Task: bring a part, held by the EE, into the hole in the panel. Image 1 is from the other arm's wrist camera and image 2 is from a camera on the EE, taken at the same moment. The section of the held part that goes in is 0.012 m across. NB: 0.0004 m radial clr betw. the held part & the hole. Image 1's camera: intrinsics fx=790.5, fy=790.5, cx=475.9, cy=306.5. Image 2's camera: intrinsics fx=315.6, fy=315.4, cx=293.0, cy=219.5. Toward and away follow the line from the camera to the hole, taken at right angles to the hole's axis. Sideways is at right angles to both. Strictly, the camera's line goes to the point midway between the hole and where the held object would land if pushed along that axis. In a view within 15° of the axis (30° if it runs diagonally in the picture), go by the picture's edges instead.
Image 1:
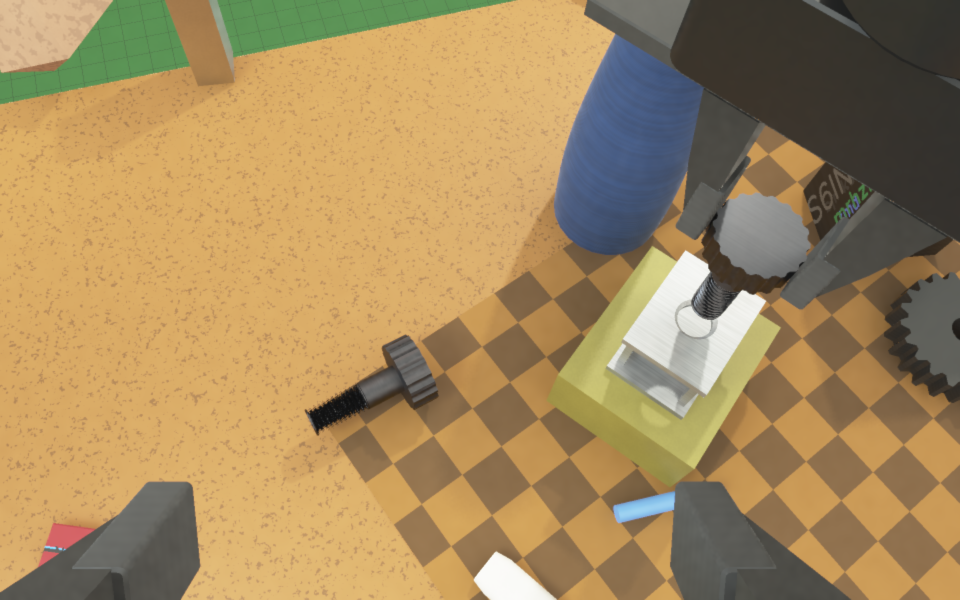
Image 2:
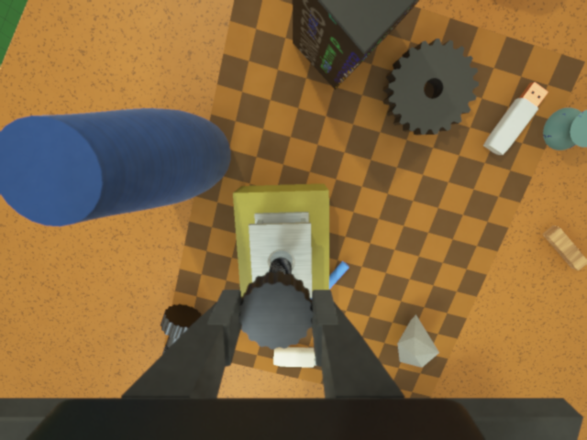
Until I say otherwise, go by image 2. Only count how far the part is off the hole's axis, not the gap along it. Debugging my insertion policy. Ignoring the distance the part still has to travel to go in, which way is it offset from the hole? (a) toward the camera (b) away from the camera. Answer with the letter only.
a
